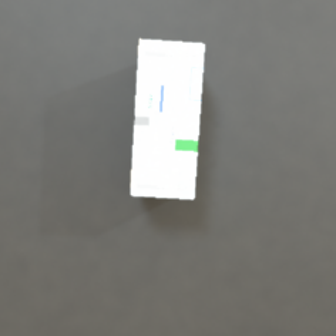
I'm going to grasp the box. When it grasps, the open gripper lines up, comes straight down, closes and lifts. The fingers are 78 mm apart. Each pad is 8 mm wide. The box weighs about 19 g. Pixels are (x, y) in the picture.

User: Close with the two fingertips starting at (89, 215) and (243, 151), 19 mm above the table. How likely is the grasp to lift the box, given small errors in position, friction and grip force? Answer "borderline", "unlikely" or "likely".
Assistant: borderline
